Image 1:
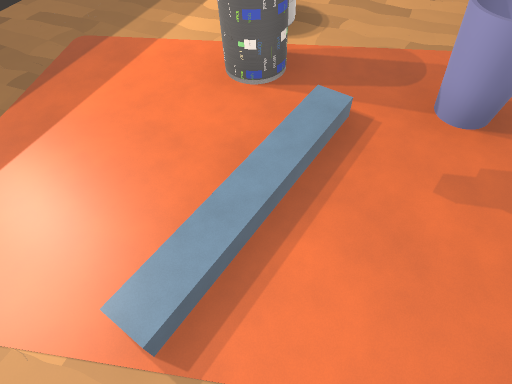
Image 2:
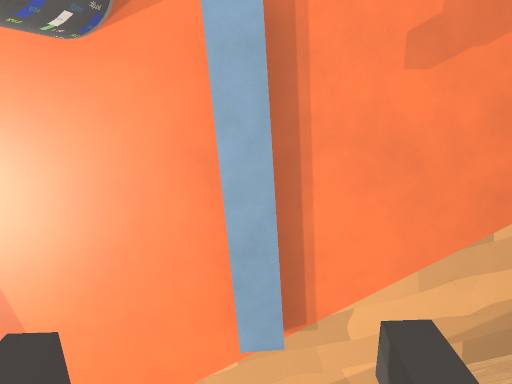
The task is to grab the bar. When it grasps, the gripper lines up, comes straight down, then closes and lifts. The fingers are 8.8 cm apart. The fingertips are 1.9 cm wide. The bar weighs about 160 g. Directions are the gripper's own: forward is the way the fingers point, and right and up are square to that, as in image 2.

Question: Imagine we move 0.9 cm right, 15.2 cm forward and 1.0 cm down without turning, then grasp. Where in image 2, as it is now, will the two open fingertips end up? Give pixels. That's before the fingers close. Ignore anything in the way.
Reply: [189, 203] and [313, 199]

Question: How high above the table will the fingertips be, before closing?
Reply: 0.7 cm

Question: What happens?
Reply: It's held firmly, and lifts cleanly.
